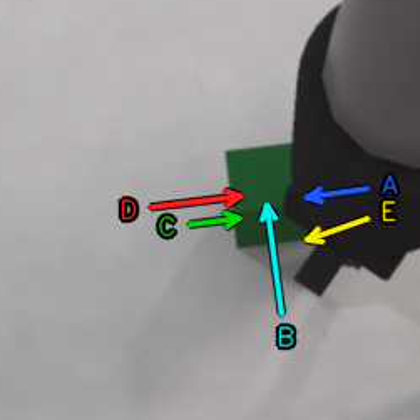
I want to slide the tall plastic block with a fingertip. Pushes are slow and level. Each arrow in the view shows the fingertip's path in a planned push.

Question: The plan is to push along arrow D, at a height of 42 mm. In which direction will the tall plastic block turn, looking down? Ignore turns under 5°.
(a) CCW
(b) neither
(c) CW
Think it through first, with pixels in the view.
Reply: The push goes from (151, 207) to (240, 196).
In the view, it goes mostly right.
The center of mass is at (279, 196). Projected to the push's height, it's at (280, 191).
The push's line passes through the center of mass.
Pushing right, through the center of mass, slides it with almost no turn.
Answer: b
